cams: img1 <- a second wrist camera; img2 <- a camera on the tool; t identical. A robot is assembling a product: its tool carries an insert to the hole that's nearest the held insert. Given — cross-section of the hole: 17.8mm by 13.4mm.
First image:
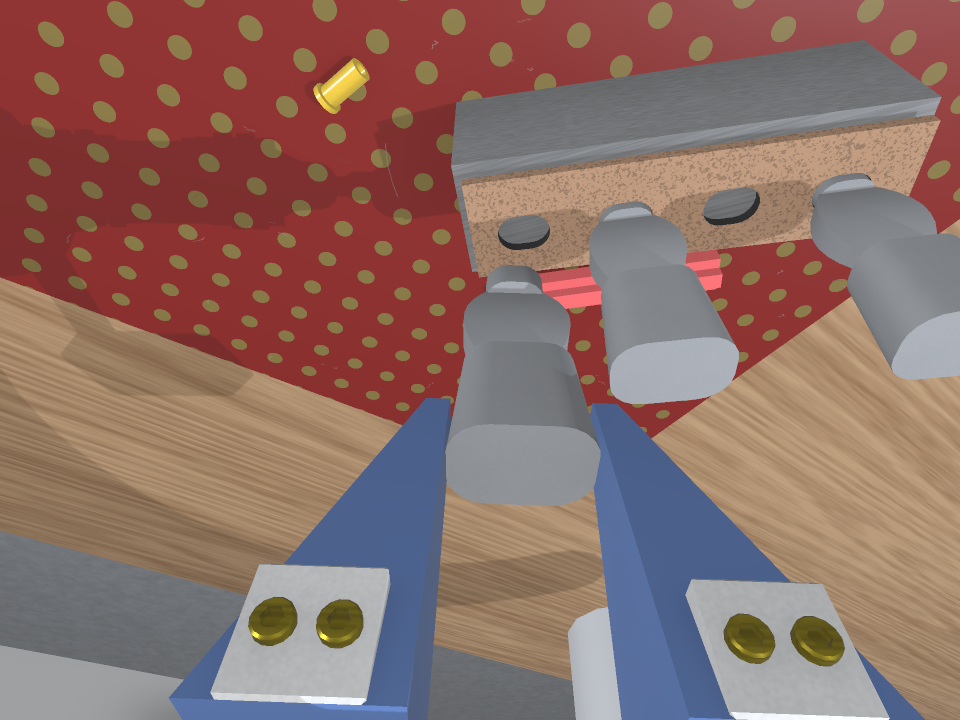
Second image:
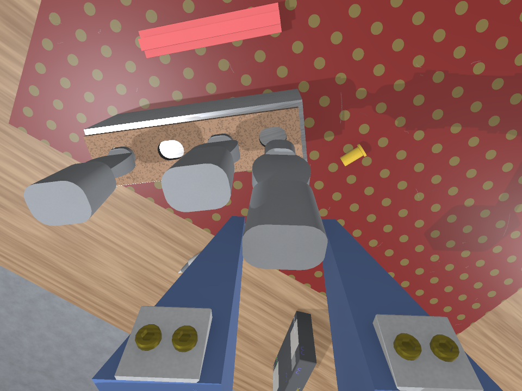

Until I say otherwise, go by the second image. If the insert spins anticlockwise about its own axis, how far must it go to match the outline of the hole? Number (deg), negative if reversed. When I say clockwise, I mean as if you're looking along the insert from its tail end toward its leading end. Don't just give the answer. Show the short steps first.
Across its leading end, its midline runs from (265, 148) to (293, 149)
Matched to the hole, that would run from (265, 151) to (293, 147)
So it's rolled about 10° clockwise
=> 10

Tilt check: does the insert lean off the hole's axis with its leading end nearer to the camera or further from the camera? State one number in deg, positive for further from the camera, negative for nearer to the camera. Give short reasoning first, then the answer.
If it were straight, the insert would be seen about 18° from end-on
It's seen about 28° from end-on
Its tail end leans 28 - 18 = 10° further from the camera, so its leading end points nearer to the camera
=> -10

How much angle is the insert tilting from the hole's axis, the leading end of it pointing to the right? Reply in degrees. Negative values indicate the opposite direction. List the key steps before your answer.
Leading end at (279, 149)
50 mm back along its center line: (282, 203)
If it were straight, that would be at (280, 185)
The difference has a component of 2.3 px to the right
At about 2.34 px/mm, that's 2.3 / 2.34 = 1.0 mm
Its tail end leans asin(1.0 / 50) = 1° that way, so its leading end points to the left
=> -1

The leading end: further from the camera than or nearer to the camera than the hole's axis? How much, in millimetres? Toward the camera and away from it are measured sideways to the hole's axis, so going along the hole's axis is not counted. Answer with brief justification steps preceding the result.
The second image: leading end at (279, 149), hole at (272, 137)
The first image: leading end at (513, 282), hole at (523, 233)
Let g be the gap along the axis, d the offset away from the second image's camera, and s the offset to the right in the second image
s ≈ 4.3 mm
In the second image it looks 6.4 mm out along the axis: 0.27 g + 0.96 d - 0.04 s = 6.4
In the first image it looks 14.7 mm out along the axis: 0.55 g - 0.83 d - 0.09 s = 14.7
Solving: g = 26.5 mm, d = -0.6 mm
=> 0.6 mm nearer
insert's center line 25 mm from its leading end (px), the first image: (515, 326)
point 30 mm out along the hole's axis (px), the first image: (528, 288)
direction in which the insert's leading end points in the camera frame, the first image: [0.03, -0.59, 0.81]
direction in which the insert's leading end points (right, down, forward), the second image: [0.03, -0.59, 0.81]
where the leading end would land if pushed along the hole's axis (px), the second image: (279, 136)
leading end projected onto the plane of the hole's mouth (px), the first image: (511, 234)

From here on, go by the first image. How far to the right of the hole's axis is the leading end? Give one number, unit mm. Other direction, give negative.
-4.4
